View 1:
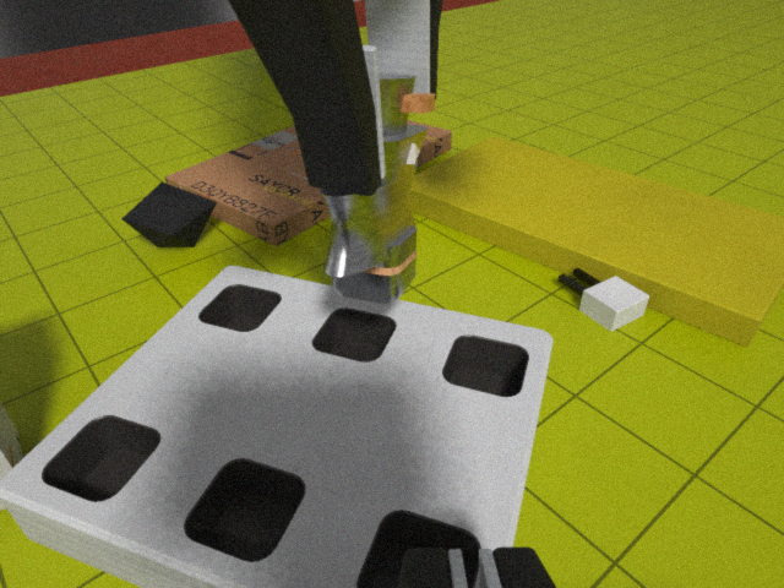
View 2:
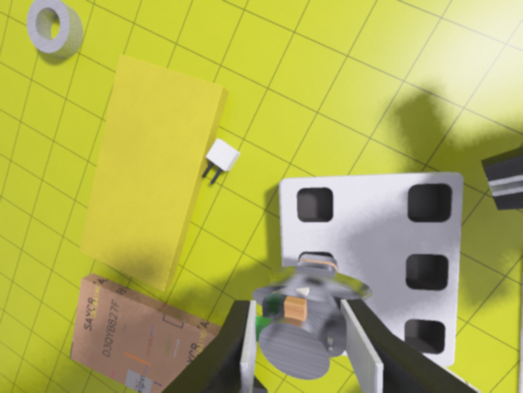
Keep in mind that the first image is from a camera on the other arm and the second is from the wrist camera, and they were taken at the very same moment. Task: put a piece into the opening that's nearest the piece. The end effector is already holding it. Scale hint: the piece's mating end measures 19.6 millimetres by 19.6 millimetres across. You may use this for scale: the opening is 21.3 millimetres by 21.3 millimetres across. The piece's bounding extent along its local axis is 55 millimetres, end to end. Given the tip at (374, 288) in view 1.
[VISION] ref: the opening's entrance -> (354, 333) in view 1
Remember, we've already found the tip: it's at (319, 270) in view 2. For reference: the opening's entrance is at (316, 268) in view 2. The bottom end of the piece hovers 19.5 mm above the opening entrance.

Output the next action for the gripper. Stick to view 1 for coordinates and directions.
Swing the piece's rear end 12 degrees to the near side, pivoting on its tip. Move the piece 6.3 mm left and 4.1 mm to the far side. Then push it straight in.
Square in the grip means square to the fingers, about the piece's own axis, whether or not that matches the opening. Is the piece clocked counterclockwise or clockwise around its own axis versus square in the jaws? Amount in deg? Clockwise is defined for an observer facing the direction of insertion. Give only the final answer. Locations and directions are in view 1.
Counterclockwise, 1 degree
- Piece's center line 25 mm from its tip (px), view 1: (374, 200)
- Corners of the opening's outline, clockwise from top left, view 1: (337, 306), (399, 319), (374, 364), (307, 347)
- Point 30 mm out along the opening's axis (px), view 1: (349, 249)
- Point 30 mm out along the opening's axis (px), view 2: (318, 293)
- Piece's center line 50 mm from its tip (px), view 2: (296, 339)
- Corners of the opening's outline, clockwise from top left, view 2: (298, 251), (333, 252), (333, 285), (299, 283)
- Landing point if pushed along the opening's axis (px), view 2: (317, 256)
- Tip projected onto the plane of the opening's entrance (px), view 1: (376, 341)
